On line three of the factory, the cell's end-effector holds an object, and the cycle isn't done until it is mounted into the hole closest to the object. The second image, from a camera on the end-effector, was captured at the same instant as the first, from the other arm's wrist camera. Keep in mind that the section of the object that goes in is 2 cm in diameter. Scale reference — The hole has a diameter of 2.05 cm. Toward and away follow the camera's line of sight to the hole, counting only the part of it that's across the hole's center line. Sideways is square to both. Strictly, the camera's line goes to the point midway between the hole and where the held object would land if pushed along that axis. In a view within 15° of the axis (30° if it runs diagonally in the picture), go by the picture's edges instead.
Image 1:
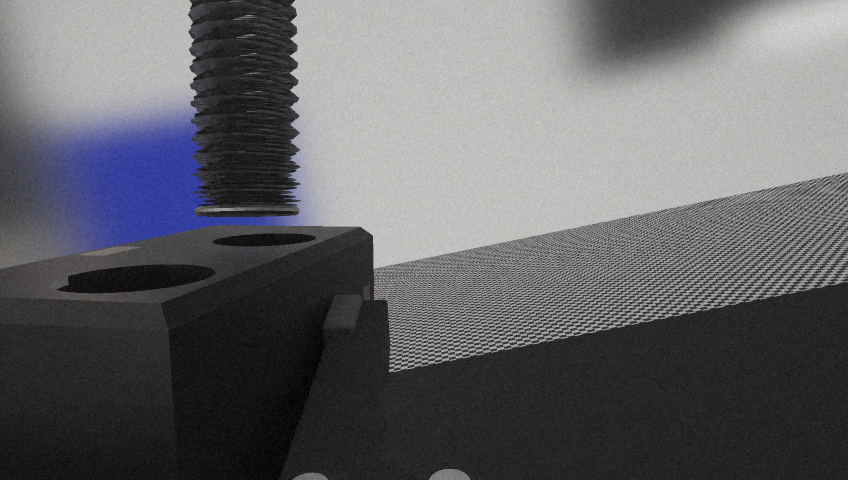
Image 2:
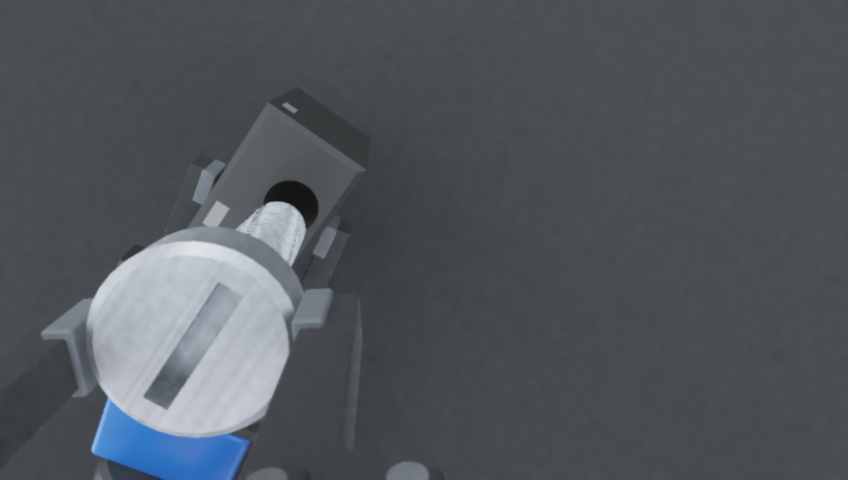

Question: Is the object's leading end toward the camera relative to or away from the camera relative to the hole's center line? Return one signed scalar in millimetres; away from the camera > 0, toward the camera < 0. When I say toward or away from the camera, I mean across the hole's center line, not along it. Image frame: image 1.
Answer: -6.7
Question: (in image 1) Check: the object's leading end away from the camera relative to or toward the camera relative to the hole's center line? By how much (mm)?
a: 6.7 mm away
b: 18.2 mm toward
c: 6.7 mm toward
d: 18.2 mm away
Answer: c
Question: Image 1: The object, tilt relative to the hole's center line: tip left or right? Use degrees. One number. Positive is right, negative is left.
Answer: -1
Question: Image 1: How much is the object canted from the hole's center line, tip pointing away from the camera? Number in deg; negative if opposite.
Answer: -7
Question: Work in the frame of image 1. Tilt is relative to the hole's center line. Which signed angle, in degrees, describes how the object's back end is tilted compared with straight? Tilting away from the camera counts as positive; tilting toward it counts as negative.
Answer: +7°
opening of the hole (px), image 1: (265, 239)
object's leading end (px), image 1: (248, 215)
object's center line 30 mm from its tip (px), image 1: (244, 57)
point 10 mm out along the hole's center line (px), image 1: (263, 190)
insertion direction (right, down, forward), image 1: [0.01, 0.99, 0.13]
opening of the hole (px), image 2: (291, 207)
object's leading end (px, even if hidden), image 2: (278, 227)
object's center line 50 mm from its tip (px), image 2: (255, 259)
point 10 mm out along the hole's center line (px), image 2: (287, 214)
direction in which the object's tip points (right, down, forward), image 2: [-0.10, -0.21, 0.97]
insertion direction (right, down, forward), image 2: [-0.06, -0.32, 0.95]
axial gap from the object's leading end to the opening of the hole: 5.5 mm
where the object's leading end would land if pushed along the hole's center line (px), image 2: (281, 223)
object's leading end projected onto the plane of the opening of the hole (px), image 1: (249, 244)
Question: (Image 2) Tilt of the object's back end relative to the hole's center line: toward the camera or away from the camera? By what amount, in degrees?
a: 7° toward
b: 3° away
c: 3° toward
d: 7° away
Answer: a
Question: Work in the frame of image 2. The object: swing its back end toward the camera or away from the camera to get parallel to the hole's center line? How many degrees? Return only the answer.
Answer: away, 7°
